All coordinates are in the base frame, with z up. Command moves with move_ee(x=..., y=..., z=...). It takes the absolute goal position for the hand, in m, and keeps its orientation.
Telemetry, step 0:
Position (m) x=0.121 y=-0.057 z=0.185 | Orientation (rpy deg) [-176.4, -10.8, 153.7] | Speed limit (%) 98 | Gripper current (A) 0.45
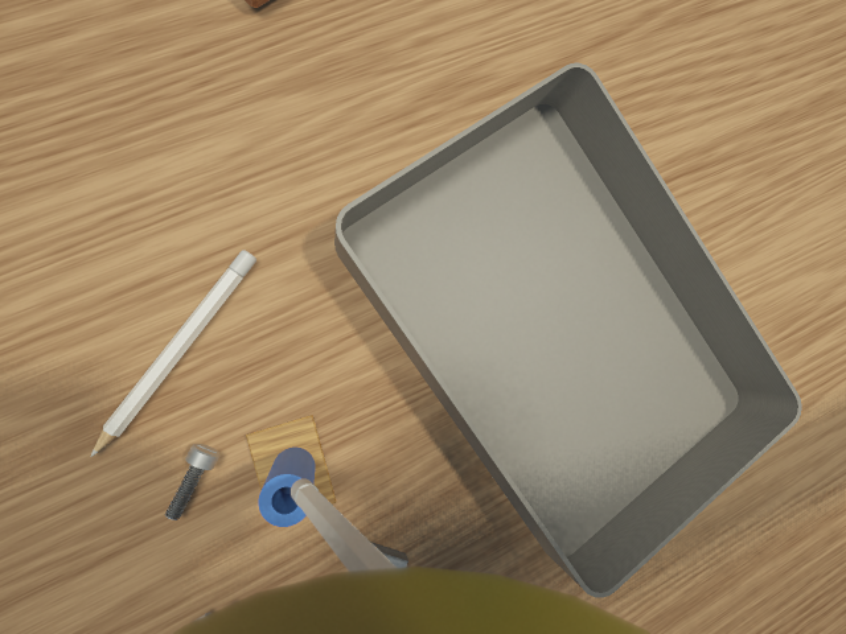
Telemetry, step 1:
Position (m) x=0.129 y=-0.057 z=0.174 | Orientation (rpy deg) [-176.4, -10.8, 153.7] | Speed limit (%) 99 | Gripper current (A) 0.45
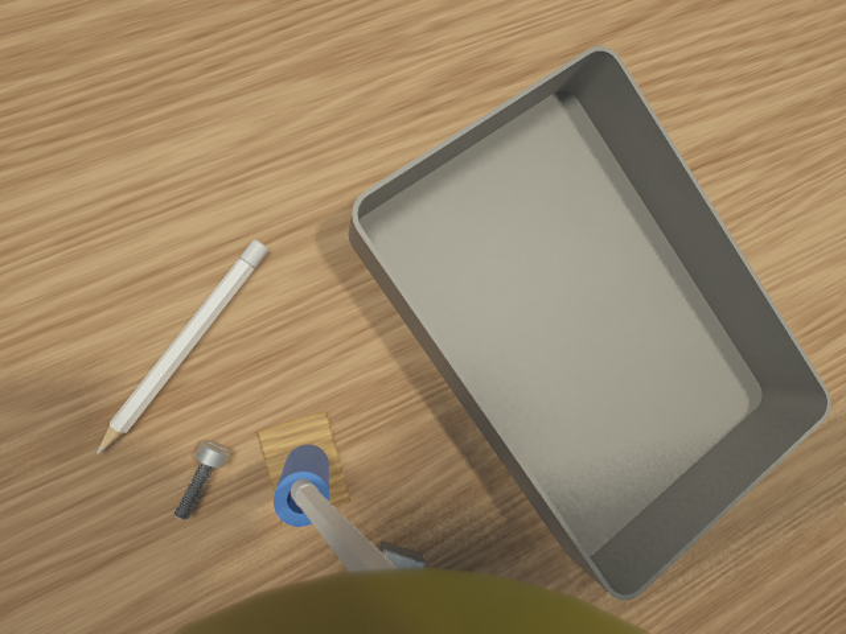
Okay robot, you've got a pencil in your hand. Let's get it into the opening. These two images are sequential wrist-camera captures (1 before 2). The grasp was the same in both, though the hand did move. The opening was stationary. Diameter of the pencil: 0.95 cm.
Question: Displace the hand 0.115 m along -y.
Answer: move_ee(x=0.129, y=-0.172, z=0.174)
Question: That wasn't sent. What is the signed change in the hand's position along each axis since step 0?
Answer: x=0.008 y=0.000 z=-0.011
